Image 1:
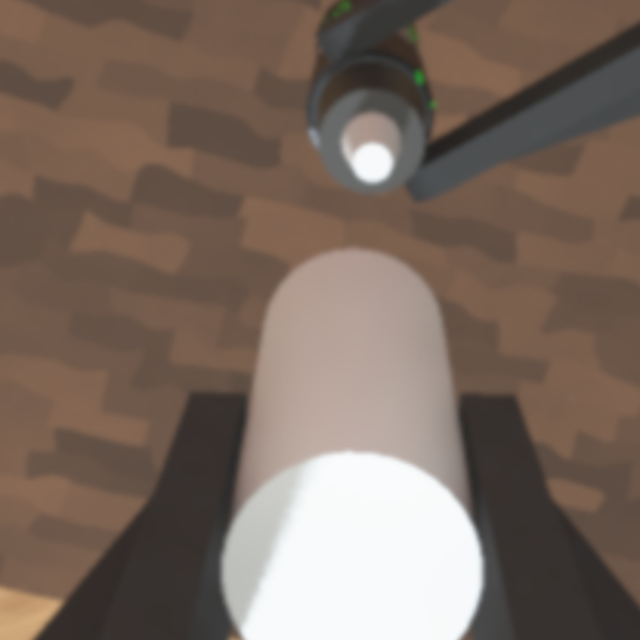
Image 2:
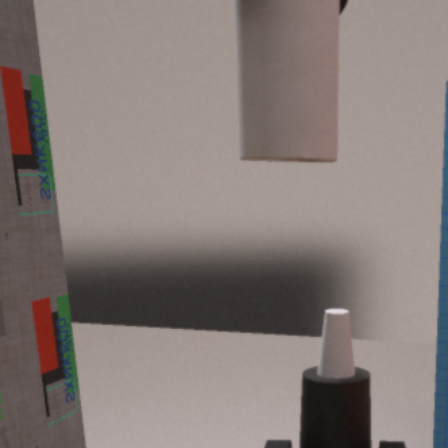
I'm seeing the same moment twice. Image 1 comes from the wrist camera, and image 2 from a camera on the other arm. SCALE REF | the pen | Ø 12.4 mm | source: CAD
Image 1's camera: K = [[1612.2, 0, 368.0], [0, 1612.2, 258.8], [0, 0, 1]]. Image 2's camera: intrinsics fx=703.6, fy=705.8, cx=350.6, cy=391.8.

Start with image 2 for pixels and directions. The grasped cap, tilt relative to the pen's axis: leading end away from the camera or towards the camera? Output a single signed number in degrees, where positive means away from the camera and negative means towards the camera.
0
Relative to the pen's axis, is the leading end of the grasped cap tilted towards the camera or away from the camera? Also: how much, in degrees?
0°
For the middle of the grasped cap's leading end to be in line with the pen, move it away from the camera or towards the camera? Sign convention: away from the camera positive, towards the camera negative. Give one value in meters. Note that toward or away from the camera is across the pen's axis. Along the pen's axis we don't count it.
-0.0071
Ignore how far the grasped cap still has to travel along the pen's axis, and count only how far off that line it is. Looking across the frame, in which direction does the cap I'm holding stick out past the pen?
To the left.
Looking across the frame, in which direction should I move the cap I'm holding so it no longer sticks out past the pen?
To the right.
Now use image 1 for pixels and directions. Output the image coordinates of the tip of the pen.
(372, 162)
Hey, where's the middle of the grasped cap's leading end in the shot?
(353, 334)
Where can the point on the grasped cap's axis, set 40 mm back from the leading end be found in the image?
(352, 532)
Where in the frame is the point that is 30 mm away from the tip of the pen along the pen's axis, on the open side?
(376, 241)
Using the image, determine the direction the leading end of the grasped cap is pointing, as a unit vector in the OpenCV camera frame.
[-0.01, -0.27, 0.96]
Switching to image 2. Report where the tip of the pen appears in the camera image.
(337, 311)
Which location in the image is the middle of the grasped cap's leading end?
(288, 160)
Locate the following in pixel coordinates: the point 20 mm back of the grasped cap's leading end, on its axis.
(287, 21)
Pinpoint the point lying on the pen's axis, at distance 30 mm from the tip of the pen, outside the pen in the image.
(339, 109)
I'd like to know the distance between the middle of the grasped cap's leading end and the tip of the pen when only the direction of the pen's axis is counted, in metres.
0.0228 m
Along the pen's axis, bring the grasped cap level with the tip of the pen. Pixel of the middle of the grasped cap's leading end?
(289, 303)
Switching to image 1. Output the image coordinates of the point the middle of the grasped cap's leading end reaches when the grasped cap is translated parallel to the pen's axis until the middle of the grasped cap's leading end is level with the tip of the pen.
(353, 263)
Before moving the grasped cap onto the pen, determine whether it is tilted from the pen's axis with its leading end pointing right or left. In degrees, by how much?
0°
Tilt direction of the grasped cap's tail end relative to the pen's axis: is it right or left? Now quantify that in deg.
0°
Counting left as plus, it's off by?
1.9 mm
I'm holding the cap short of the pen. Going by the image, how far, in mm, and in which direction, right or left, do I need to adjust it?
1.9 mm, right
